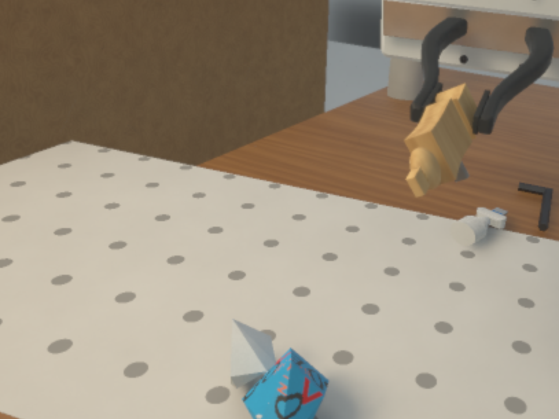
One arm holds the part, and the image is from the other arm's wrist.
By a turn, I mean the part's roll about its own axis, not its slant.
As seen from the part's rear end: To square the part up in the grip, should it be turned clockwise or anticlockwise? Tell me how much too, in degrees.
Anticlockwise, 30.8°

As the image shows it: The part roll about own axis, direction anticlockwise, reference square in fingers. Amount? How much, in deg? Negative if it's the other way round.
30.8

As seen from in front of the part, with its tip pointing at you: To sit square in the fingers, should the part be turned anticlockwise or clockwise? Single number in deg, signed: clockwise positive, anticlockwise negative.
30.8

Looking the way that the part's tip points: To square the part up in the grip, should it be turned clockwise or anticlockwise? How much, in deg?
Anticlockwise, 30.8°
